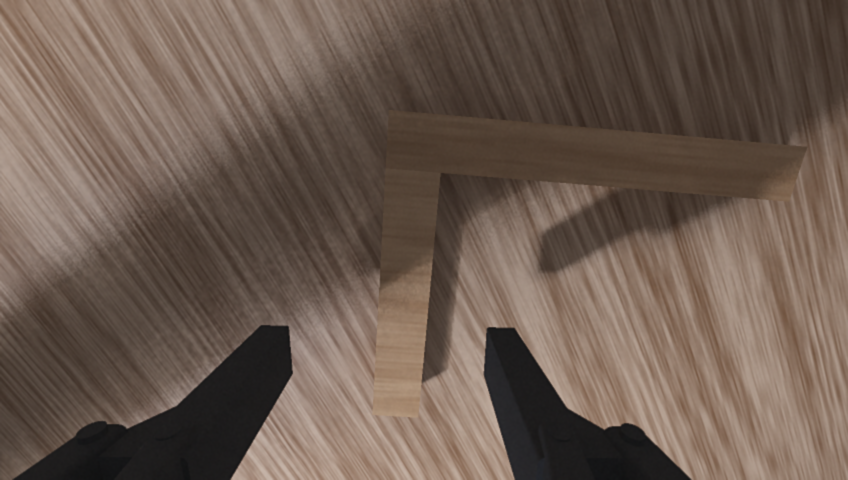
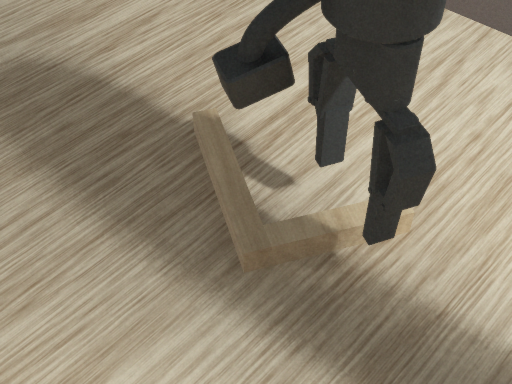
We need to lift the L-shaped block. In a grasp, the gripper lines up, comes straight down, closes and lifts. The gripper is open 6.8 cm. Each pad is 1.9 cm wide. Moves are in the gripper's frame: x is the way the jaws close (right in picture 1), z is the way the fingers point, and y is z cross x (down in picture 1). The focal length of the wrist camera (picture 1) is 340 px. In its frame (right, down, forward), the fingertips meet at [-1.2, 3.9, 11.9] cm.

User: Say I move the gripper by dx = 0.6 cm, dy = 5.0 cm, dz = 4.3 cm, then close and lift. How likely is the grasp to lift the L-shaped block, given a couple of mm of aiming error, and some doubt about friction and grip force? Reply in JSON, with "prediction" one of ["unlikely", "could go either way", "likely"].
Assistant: {"prediction": "likely"}

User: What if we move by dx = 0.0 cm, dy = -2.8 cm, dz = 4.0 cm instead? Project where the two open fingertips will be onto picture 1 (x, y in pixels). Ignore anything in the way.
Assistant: [319, 244] and [471, 246]

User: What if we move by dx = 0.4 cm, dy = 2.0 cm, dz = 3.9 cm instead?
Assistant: [332, 342] and [475, 343]

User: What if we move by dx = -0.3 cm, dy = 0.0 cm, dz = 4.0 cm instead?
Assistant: [315, 303] and [462, 304]

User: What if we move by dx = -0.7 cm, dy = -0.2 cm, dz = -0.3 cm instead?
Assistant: [267, 350] and [466, 351]

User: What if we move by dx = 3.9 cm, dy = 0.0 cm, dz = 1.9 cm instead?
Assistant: [405, 325] and [572, 327]

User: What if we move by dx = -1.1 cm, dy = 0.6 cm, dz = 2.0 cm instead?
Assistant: [281, 337] and [447, 339]

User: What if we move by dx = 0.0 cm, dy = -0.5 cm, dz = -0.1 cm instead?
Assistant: [289, 338] and [486, 340]
